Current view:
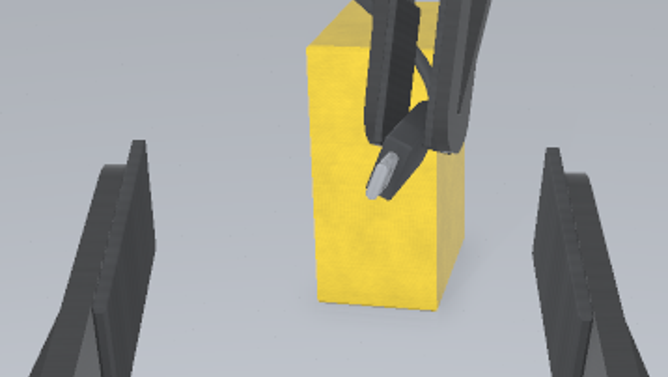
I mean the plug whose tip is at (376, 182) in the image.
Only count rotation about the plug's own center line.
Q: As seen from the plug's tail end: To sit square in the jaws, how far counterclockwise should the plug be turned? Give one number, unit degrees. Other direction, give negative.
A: -22.6
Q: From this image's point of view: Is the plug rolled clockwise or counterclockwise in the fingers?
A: clockwise
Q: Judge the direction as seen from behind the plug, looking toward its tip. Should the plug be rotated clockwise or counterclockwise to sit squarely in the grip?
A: clockwise
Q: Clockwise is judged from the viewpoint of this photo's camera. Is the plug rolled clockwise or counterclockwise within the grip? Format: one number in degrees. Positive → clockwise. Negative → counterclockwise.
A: 22.6
